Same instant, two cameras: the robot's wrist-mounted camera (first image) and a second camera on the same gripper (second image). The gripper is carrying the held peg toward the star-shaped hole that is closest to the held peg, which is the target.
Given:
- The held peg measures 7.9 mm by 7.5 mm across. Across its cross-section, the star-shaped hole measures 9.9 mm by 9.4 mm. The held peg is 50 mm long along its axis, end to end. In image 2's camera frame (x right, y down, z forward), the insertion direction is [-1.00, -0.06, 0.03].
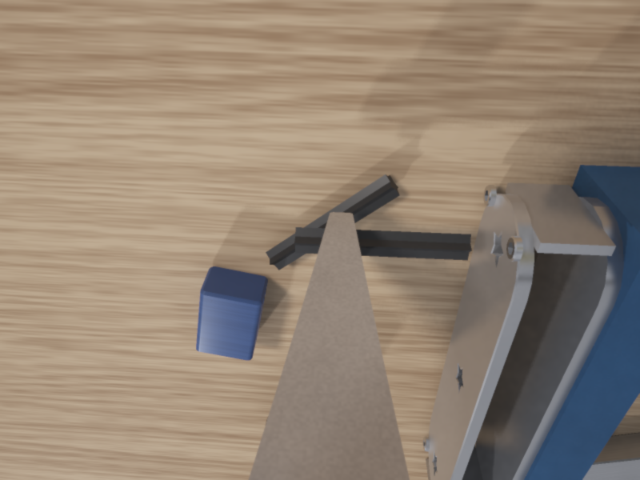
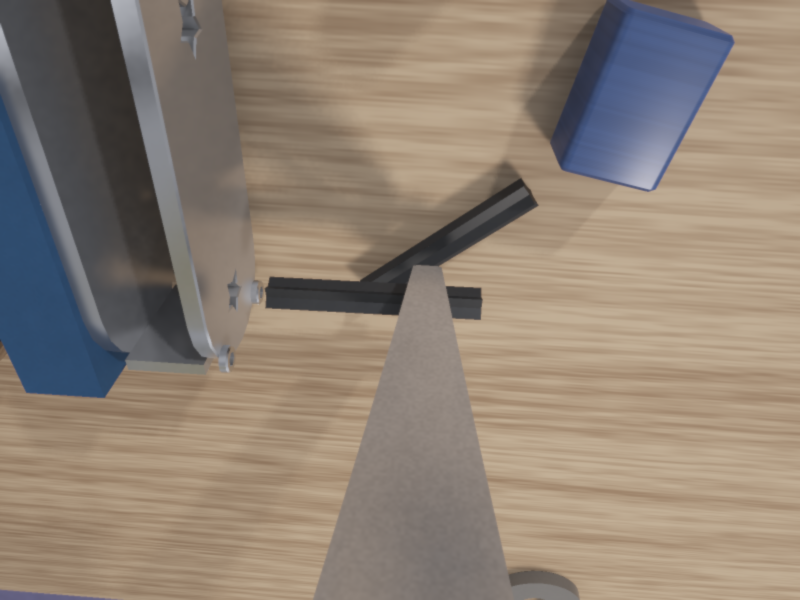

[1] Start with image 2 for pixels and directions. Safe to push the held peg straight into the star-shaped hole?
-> Yes. It's lined up and straight, so slide it straight in.
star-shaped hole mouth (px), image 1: [497, 247]
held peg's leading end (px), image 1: [468, 246]
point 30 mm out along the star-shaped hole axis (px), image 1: [392, 243]
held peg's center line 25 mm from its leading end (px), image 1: [381, 242]
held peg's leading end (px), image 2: [268, 294]
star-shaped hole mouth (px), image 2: [234, 292]
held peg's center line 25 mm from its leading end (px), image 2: [374, 299]
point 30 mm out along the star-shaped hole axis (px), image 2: [360, 300]
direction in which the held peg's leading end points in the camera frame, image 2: [-1.00, -0.05, 0.03]
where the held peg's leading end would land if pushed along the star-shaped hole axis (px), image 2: [234, 292]
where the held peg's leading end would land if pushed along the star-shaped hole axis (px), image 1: [496, 247]
